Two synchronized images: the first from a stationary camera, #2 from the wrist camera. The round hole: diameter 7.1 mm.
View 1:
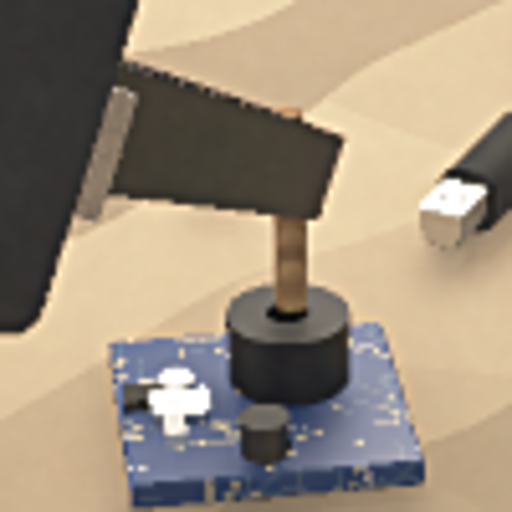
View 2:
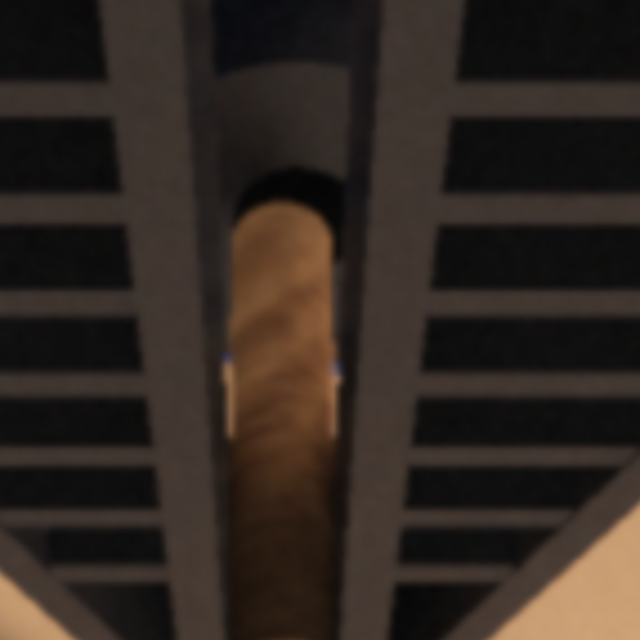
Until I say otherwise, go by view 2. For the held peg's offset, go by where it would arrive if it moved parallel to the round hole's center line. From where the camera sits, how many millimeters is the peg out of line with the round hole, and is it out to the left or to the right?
1 mm, to the left

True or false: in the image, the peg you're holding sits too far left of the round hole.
True

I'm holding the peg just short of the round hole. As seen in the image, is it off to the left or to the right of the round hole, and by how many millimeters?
To the left, 1 mm
